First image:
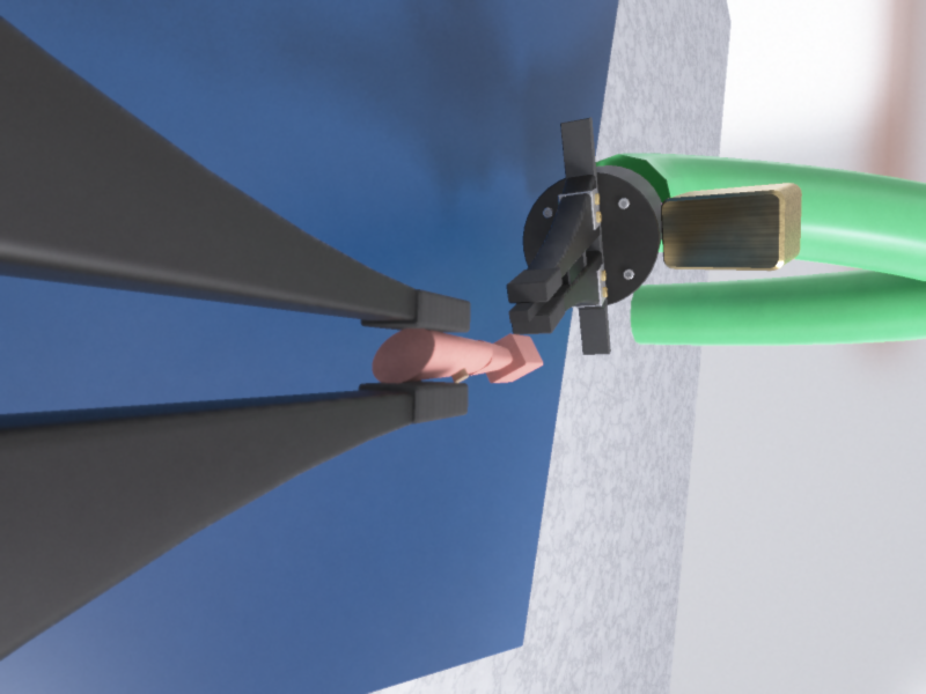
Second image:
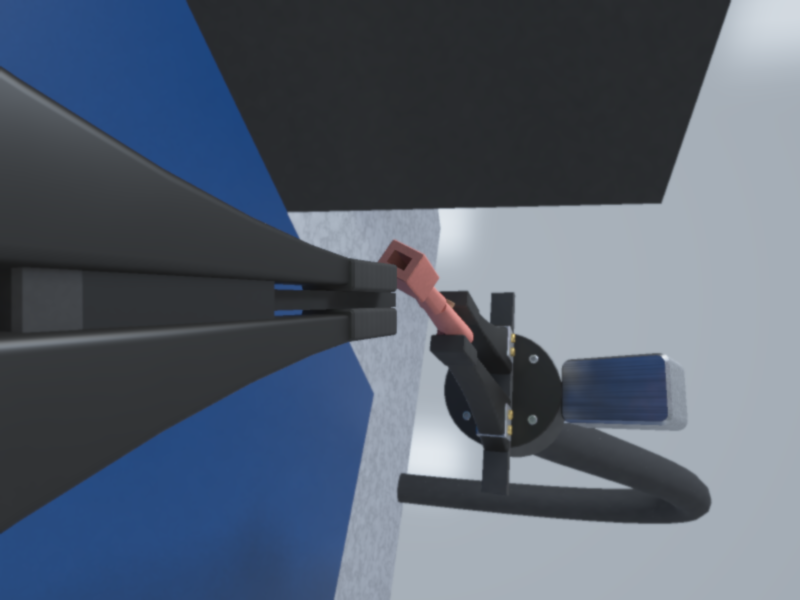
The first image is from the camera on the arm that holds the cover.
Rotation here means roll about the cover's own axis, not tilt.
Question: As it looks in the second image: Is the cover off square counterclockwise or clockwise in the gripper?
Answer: Clockwise

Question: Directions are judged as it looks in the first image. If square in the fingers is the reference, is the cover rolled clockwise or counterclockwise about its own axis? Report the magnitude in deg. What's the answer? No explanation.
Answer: Counterclockwise, 29 degrees
